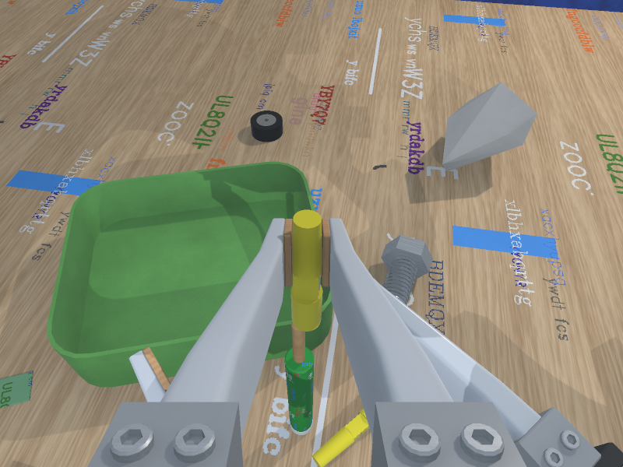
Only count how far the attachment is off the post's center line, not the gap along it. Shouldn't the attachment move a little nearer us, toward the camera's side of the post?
No
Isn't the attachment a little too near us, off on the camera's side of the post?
Yes
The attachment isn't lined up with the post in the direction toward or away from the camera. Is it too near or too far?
Too near
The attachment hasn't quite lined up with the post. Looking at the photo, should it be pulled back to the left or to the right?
It should be pulled back to the left.
